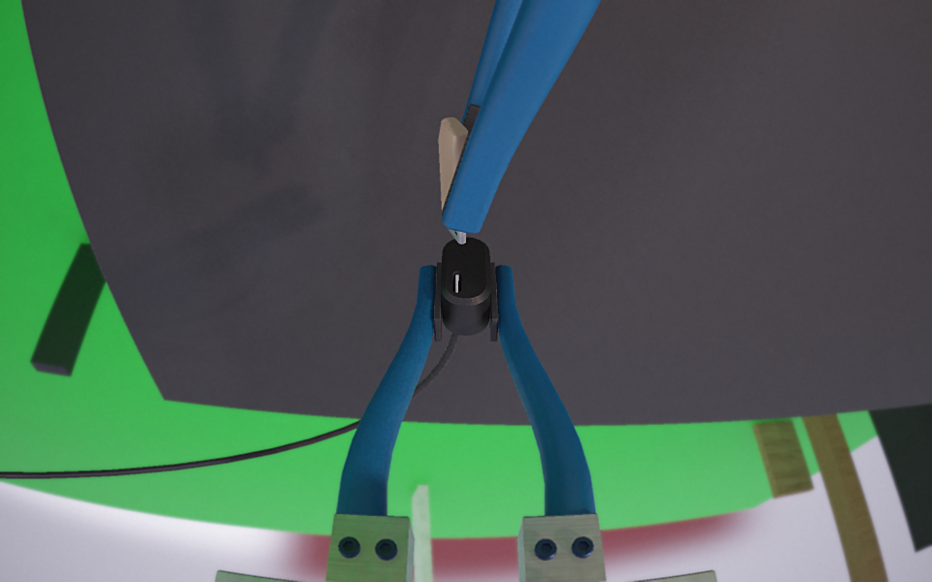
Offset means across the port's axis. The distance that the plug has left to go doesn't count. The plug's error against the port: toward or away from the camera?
Away

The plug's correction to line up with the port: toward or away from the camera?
Toward

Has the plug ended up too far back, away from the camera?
Yes

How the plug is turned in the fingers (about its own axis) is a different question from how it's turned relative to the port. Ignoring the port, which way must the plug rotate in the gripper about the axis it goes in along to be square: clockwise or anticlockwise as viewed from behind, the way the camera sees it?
clockwise

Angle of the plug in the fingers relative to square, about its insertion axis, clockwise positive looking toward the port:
-30.9°

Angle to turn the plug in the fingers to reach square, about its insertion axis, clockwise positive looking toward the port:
+30.9°

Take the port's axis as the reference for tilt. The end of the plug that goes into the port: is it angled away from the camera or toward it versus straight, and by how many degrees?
Away from the camera, 4.8°

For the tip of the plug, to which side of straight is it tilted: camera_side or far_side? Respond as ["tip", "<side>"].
["tip", "far_side"]

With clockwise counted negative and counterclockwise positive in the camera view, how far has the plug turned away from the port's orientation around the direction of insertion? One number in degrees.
+29.8°

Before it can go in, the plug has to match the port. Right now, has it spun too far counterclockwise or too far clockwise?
counterclockwise

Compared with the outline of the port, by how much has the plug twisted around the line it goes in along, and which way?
Anticlockwise, 29.8°.
